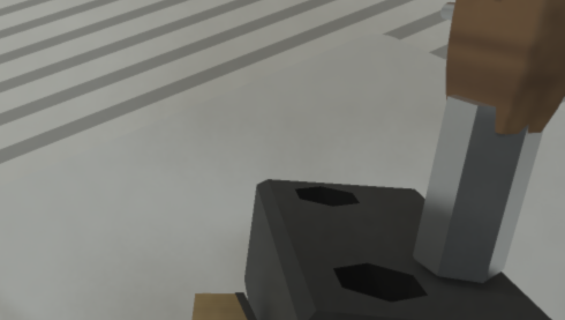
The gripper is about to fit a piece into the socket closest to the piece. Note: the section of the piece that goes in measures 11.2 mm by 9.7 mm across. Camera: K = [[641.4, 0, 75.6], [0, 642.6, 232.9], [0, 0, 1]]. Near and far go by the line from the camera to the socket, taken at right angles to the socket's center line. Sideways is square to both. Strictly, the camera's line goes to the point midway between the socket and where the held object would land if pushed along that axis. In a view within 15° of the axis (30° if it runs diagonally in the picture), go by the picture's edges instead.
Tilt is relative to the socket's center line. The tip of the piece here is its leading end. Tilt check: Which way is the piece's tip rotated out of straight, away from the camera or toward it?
The tip is rotated 2° away from the camera.
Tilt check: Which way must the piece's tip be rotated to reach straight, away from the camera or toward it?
The tip must be rotated 2° toward the camera.
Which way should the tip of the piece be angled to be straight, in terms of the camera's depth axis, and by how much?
Toward the camera, 2°
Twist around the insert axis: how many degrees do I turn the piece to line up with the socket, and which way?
17°, clockwise
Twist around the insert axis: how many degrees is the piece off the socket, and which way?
17°, counterclockwise
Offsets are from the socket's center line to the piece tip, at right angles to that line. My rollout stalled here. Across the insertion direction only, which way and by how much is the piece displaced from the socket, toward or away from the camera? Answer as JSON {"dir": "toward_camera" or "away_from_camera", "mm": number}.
{"dir": "away_from_camera", "mm": 8.9}
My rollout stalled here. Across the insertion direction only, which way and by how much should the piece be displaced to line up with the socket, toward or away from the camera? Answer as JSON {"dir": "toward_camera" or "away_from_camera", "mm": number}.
{"dir": "toward_camera", "mm": 8.9}
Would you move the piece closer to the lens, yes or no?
Yes
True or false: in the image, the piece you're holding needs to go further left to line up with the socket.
True
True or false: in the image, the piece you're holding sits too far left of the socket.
False
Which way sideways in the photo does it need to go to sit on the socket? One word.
left
